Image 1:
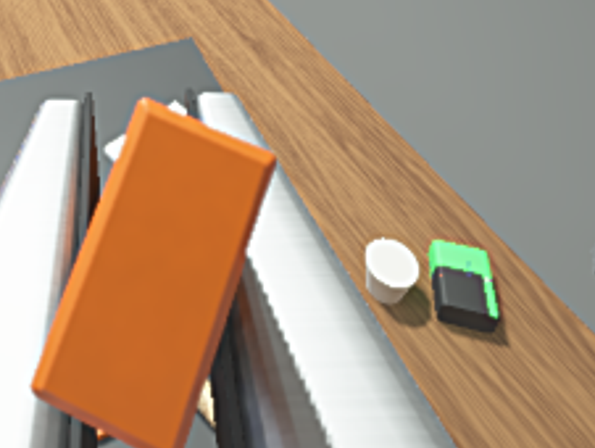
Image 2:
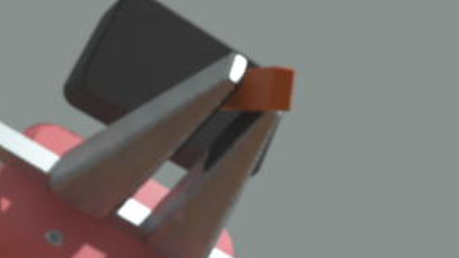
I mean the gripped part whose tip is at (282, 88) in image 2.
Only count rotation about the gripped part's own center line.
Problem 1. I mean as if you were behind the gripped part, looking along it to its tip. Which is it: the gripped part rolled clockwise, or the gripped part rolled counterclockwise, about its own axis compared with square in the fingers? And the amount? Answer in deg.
clockwise, 25.0°

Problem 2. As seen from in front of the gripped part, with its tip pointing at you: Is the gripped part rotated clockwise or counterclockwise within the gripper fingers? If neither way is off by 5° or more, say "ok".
counterclockwise

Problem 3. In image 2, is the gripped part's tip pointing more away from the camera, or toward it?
toward
